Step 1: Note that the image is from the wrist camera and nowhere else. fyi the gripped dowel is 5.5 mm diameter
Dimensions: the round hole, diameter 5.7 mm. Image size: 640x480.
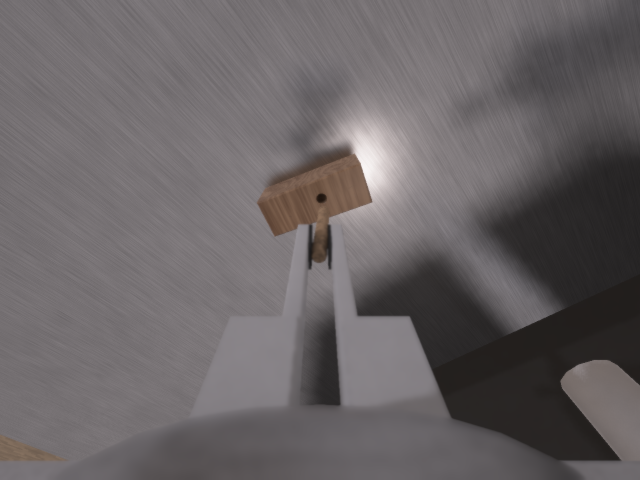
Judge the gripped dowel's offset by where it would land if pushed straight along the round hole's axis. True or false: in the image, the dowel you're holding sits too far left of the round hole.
False

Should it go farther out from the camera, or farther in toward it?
Farther in toward the camera, 2.2 mm.

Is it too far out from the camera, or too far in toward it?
Too far out from the camera, 2.2 mm.

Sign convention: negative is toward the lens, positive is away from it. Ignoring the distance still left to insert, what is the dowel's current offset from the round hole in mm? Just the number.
2.2

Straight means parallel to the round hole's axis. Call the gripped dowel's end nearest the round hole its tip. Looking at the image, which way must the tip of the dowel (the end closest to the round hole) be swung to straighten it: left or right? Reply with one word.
left

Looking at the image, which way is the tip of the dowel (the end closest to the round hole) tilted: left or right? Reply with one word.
right

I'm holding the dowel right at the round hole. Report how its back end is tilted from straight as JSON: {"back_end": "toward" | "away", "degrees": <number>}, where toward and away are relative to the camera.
{"back_end": "toward", "degrees": 4}
